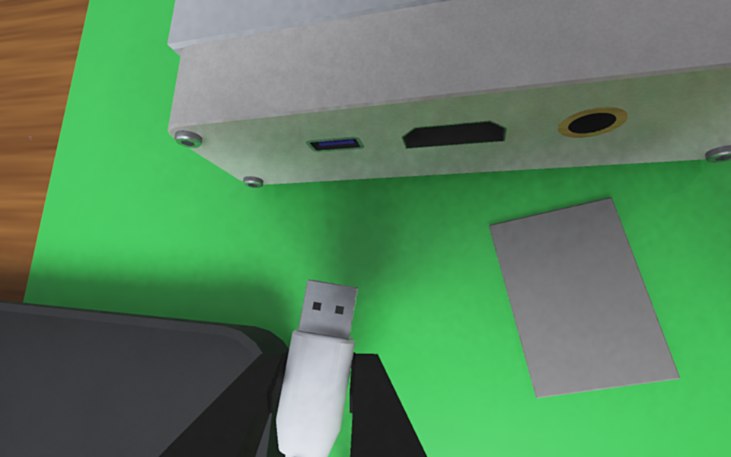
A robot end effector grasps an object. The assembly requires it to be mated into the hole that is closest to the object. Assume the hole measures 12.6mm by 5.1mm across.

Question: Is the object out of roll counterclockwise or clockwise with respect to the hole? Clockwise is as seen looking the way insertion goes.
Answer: clockwise
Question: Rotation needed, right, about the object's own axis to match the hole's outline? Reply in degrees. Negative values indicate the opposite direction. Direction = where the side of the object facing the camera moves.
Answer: -14.9
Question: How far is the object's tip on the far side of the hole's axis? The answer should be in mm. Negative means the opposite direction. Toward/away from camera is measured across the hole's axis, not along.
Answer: -0.3
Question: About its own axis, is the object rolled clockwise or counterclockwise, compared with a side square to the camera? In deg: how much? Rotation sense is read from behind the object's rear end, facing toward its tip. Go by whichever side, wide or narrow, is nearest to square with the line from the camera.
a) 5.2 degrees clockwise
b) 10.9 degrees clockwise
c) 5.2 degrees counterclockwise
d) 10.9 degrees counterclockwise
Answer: c
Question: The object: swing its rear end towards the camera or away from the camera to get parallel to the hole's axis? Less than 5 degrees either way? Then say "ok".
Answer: towards
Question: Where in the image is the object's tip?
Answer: [333, 283]
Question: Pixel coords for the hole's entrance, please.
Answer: [335, 144]
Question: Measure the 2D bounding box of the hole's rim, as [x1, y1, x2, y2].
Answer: [308, 138, 361, 150]
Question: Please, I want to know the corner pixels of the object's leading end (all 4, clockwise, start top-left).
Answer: [307, 279], [310, 279], [358, 287], [358, 287]
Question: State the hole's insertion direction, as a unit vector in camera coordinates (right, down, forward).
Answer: [0.04, -0.97, 0.24]
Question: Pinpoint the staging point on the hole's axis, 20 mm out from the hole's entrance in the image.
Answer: [330, 218]
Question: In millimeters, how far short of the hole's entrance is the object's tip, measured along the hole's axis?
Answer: 35.9 mm
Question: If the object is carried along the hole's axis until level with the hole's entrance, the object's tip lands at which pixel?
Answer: [341, 144]
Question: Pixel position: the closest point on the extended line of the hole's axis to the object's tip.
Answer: [326, 283]
